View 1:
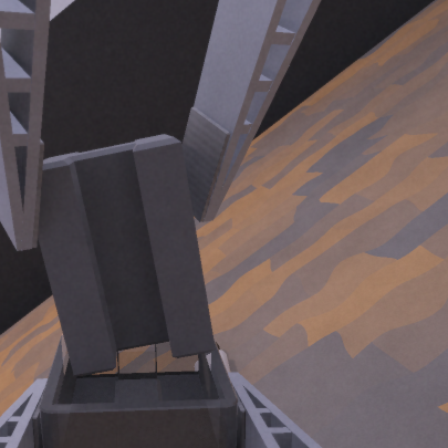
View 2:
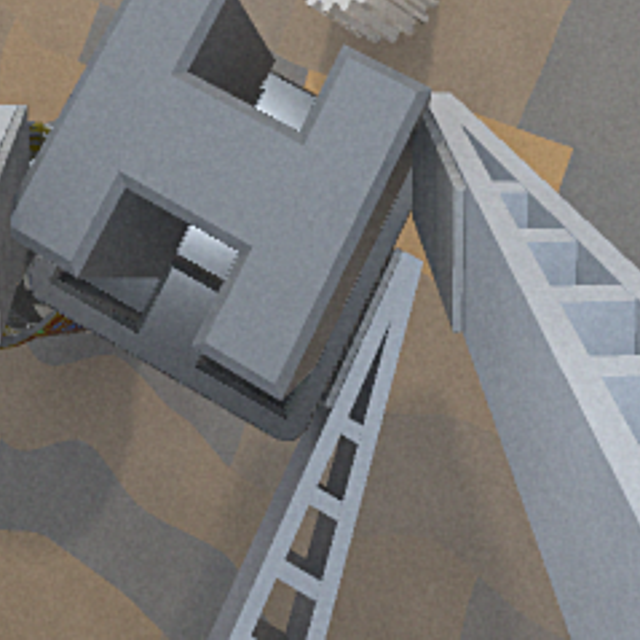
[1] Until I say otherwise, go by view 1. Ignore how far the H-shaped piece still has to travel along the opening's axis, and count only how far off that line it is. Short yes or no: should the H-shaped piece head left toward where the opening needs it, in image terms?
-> Yes
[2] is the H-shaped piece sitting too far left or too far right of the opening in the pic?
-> too far right
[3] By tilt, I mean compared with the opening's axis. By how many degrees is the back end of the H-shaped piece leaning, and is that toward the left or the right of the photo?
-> 9.4°, toward the left.
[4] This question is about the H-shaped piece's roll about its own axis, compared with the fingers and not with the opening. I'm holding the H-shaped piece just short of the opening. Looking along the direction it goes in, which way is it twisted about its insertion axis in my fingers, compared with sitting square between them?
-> Clockwise
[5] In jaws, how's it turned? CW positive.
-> +30.0°
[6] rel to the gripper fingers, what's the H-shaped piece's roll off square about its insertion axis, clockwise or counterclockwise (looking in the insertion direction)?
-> clockwise
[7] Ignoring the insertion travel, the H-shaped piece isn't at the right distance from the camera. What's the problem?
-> It's too far from the camera.
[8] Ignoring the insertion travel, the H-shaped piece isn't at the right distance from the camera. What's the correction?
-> Bring it closer to the camera.
